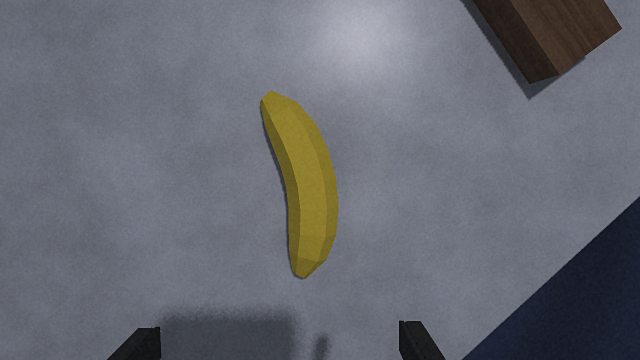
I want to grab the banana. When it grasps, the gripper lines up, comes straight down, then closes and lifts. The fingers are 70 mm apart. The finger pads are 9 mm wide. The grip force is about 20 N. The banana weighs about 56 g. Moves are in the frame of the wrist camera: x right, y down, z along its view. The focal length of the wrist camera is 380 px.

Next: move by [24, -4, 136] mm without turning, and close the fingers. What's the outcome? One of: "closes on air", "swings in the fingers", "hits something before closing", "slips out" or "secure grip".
secure grip
